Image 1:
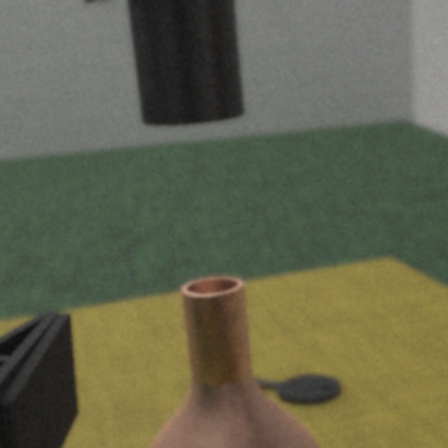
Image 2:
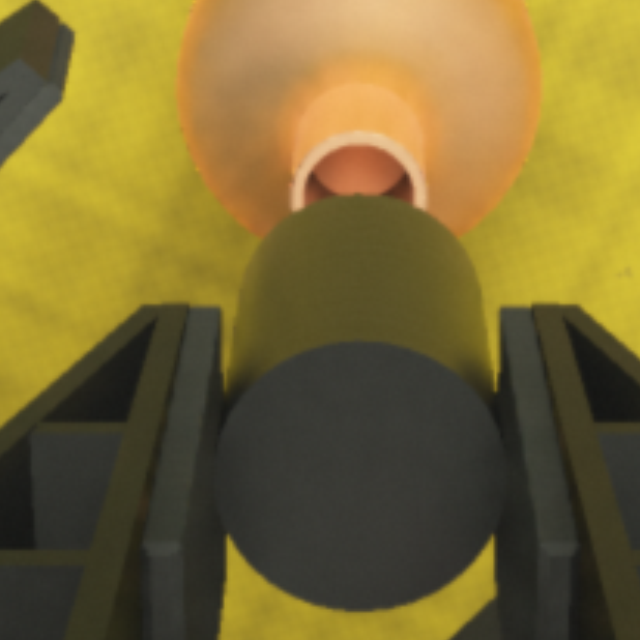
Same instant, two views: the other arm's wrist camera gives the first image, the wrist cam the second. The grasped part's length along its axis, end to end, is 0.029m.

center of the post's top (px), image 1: (212, 286)
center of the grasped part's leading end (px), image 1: (193, 119)
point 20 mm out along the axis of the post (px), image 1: (199, 165)
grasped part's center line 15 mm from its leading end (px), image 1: (183, 18)
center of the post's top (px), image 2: (358, 198)
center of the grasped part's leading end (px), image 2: (360, 309)
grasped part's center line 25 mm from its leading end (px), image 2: (360, 454)
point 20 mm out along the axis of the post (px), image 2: (358, 280)
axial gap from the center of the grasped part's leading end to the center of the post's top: 27.2 mm
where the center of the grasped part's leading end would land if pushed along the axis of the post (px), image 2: (360, 193)
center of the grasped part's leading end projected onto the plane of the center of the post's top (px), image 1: (211, 285)
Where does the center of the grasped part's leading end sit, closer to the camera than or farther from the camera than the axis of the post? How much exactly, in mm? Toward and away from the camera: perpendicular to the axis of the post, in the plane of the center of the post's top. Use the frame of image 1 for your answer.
farther, 0.3 mm
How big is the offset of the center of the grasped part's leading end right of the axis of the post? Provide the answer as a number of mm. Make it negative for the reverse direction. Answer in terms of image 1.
-0.1
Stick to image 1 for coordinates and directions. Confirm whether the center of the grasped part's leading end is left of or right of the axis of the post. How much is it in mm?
left, 0.1 mm
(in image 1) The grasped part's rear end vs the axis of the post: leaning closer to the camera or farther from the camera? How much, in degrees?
0.0 deg
